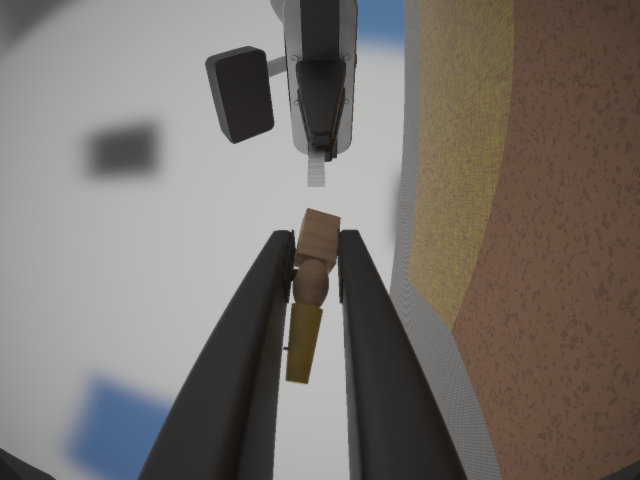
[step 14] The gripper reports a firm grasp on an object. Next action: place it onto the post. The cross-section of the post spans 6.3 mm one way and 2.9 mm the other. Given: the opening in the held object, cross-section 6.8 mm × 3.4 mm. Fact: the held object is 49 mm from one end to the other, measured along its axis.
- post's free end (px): (316, 183)
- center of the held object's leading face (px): (321, 219)
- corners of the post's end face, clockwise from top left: (307, 181), (324, 180), (325, 186), (307, 187)
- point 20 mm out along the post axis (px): (315, 226)
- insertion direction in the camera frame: [-0.03, -0.80, 0.60]
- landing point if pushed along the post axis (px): (320, 182)

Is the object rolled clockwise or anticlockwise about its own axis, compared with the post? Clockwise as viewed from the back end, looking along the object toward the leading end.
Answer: clockwise

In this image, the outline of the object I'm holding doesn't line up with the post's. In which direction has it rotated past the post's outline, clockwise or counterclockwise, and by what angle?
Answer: Clockwise, 17.7°.

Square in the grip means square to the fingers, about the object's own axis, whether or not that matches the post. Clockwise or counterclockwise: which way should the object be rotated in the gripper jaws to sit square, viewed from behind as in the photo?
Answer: Counterclockwise

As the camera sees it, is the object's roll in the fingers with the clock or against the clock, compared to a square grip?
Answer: with the clock

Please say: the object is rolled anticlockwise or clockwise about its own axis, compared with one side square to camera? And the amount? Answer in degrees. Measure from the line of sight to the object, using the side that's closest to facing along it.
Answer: clockwise, 10.1 deg

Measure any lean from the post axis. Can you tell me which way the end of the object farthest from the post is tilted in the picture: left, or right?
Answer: Left

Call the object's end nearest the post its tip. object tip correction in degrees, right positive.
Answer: -7.3

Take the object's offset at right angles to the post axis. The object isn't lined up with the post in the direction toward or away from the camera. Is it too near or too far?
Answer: Too near

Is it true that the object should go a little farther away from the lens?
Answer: Yes

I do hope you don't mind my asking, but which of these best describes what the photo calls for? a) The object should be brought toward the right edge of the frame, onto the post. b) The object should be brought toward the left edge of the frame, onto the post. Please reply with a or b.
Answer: b
